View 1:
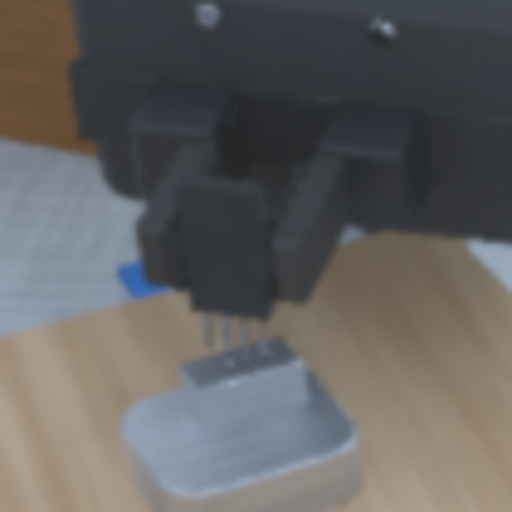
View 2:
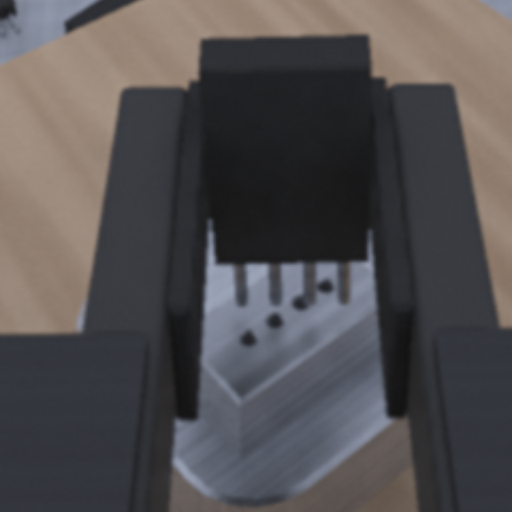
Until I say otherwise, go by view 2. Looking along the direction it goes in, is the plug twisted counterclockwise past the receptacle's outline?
No.
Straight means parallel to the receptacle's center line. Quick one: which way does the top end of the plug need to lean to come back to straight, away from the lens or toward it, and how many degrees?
Away from the lens, 2°
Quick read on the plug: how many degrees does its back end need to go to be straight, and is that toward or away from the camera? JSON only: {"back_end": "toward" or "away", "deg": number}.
{"back_end": "away", "deg": 2}
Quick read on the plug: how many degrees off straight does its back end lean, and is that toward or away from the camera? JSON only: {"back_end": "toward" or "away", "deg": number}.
{"back_end": "toward", "deg": 2}
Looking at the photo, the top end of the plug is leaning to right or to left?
left
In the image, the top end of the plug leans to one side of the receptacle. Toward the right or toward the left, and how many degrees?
Toward the left, 2°
